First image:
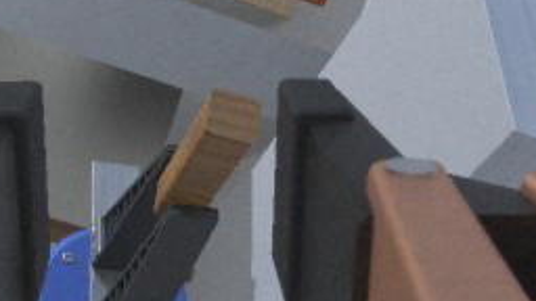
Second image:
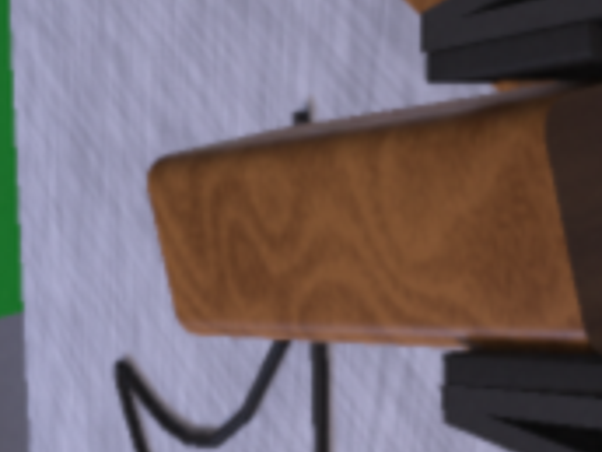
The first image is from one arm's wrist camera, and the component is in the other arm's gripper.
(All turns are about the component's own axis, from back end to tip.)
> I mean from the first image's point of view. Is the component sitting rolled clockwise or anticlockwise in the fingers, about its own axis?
clockwise

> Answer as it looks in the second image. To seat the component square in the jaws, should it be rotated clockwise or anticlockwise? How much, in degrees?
clockwise, 10 degrees
